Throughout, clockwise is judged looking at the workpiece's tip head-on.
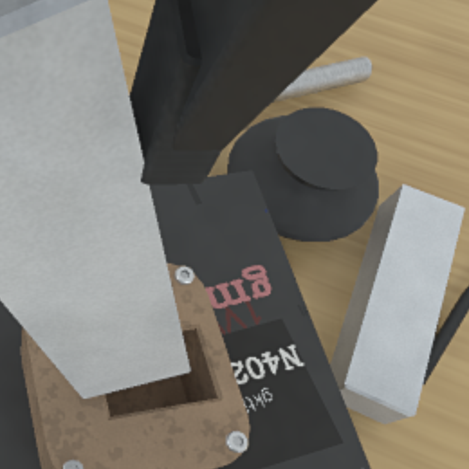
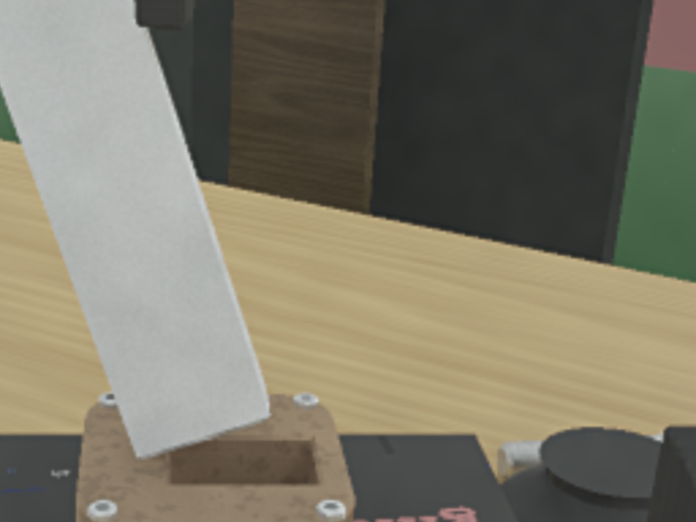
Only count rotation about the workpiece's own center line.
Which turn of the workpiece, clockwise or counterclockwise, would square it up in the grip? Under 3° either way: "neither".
counterclockwise
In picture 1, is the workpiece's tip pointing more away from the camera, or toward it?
away
